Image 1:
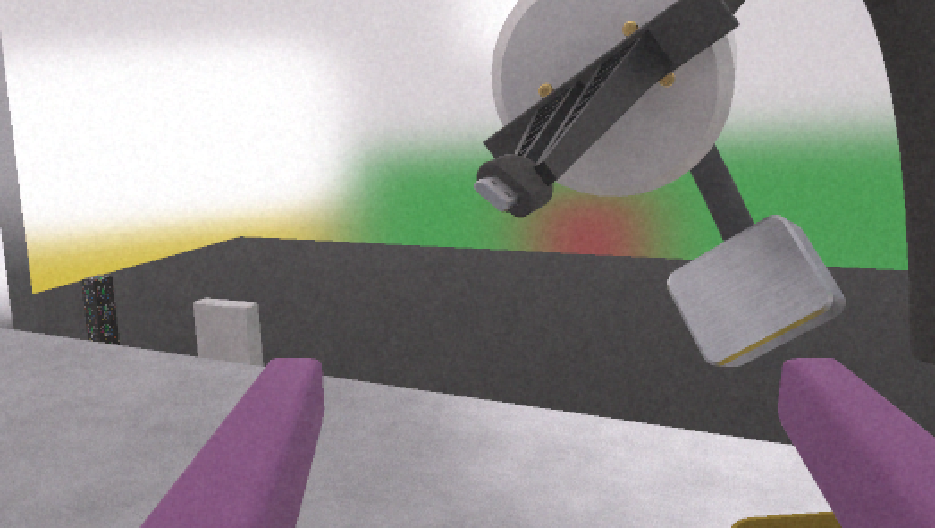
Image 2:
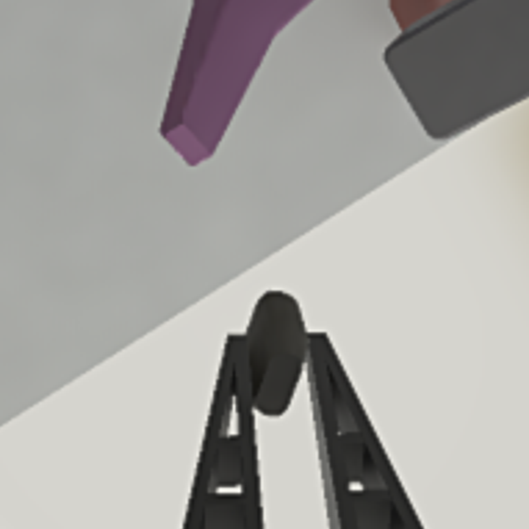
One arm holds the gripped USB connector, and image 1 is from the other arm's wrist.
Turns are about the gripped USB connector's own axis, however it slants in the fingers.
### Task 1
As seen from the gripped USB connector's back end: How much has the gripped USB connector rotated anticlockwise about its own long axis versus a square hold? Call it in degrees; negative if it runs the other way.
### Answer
-19

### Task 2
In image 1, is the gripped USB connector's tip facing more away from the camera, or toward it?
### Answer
Toward
